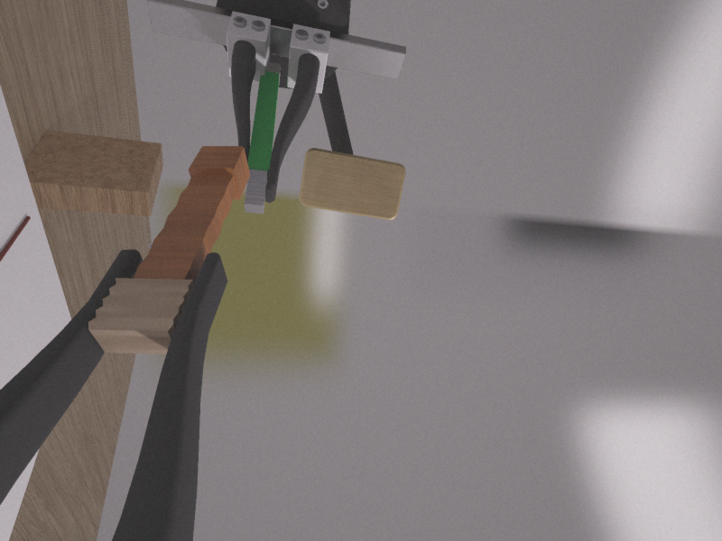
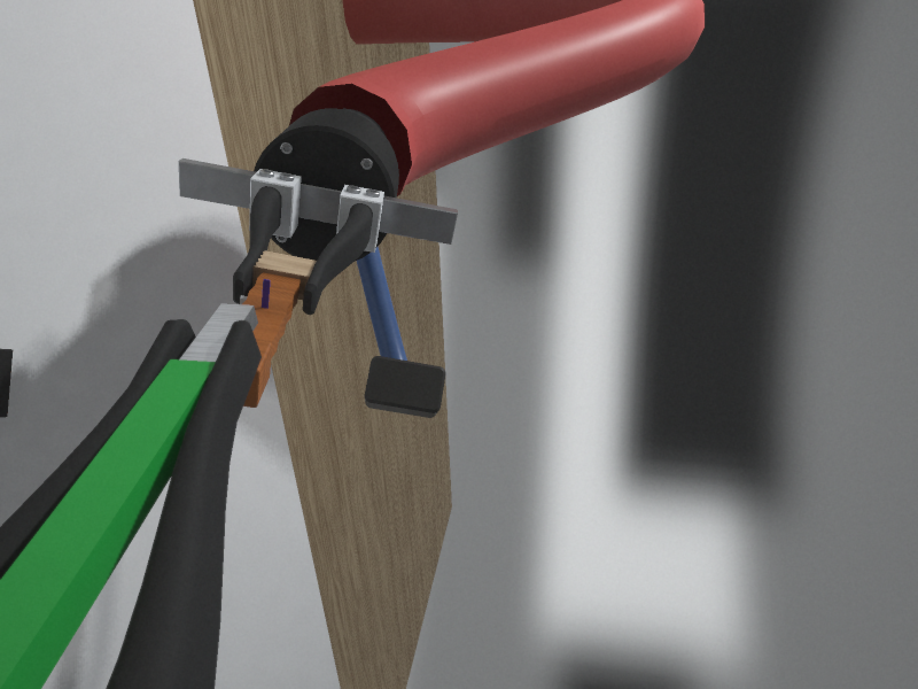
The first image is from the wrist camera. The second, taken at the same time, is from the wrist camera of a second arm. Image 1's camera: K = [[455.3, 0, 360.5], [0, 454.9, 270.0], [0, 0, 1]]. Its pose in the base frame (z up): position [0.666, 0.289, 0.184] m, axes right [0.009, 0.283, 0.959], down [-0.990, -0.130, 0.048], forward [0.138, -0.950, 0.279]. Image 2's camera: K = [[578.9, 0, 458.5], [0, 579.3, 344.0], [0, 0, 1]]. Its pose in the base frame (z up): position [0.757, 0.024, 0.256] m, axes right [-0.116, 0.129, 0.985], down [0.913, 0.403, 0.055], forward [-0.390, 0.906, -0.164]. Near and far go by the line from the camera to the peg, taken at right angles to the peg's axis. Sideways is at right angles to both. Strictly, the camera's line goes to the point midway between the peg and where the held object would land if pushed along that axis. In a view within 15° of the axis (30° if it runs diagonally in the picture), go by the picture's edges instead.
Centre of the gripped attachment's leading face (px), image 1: [226, 161]
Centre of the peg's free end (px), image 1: [254, 208]
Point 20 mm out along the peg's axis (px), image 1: [249, 251]
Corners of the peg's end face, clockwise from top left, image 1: [244, 203], [263, 205], [263, 213], [244, 211]
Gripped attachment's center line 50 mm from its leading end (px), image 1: [171, 270]
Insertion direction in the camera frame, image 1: [-0.05, -0.80, 0.60]
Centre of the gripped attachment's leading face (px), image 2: [228, 385]
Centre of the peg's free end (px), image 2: [239, 313]
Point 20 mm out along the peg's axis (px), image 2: [273, 265]
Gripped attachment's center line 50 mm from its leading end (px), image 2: [276, 293]
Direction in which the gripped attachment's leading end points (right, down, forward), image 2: [0.05, 0.50, -0.86]
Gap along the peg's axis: 1.9 mm
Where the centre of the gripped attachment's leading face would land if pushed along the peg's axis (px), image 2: [225, 391]
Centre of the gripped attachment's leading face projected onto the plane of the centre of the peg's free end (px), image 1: [227, 157]

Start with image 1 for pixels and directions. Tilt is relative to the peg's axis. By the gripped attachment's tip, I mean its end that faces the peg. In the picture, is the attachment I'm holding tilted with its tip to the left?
No

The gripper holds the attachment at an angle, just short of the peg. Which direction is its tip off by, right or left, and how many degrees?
Right, 9 degrees

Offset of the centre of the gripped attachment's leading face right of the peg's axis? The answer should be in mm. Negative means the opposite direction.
-11.2

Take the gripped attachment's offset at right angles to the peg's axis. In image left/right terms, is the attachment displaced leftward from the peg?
Yes

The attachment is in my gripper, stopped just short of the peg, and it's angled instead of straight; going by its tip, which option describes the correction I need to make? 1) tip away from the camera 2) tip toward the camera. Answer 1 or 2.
2

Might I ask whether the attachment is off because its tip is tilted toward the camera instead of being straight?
No

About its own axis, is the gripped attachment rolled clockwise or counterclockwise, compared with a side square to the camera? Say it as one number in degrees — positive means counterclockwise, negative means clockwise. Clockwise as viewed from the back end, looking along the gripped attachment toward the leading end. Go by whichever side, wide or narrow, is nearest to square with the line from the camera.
35

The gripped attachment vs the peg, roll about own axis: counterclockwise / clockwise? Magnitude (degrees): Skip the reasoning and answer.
Counterclockwise, 13 degrees

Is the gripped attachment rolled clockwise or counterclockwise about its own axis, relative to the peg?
Counterclockwise

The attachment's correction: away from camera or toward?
Away from the camera.

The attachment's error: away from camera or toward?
Toward the camera.

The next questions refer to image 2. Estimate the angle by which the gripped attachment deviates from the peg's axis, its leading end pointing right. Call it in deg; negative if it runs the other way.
2
